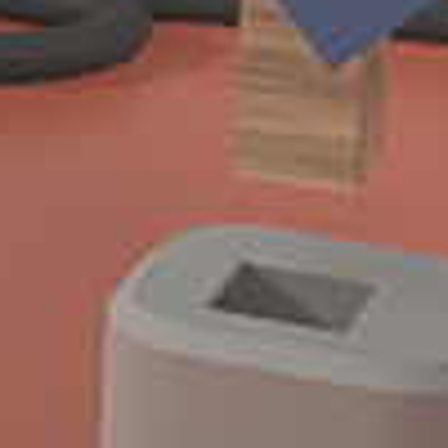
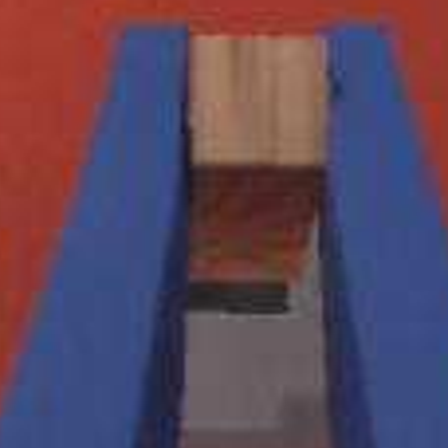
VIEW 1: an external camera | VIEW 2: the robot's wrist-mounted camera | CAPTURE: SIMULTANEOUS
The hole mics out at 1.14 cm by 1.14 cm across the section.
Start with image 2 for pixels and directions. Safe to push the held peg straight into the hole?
No. Tilt the held peg's rear end 2 deg left, pivoting on its leading end. Move the held peg 1 mm left. Then push it straight in.
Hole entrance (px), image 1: (294, 294)
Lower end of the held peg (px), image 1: (307, 165)
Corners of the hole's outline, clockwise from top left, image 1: (246, 257), (380, 281), (344, 331), (206, 306)
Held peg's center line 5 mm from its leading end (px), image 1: (311, 106)
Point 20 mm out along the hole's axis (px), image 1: (308, 64)
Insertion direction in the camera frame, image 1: [0.00, 0.96, 0.29]
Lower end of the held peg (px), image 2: (243, 226)
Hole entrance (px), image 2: (230, 252)
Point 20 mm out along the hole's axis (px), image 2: (228, 198)
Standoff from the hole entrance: 11 mm
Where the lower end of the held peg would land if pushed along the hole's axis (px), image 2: (244, 254)
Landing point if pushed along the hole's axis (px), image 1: (300, 288)
